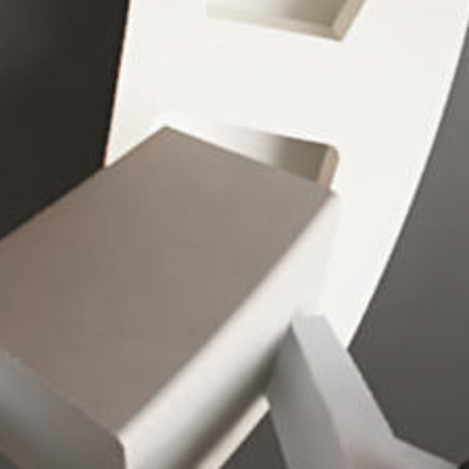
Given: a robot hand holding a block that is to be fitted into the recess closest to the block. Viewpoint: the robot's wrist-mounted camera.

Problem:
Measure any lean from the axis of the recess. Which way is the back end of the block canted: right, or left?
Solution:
It's canted left.
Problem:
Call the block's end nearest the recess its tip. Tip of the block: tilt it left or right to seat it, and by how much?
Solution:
Left by 32°
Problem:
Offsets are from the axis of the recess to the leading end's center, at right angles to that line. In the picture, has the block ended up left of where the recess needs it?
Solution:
No
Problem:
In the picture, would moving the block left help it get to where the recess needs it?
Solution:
Yes
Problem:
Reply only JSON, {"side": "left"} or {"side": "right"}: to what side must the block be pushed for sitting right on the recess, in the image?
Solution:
{"side": "left"}
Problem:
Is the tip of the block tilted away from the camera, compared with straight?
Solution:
No
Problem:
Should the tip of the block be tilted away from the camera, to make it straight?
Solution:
Yes
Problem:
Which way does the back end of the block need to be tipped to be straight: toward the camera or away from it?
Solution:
The back end needs to be tipped toward the camera.
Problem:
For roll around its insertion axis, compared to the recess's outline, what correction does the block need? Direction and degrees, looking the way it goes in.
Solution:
Clockwise 7°
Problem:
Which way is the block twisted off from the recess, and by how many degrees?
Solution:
Counterclockwise, 7°
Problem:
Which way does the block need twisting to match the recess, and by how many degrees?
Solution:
Clockwise, 7°
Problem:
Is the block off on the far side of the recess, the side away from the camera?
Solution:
No
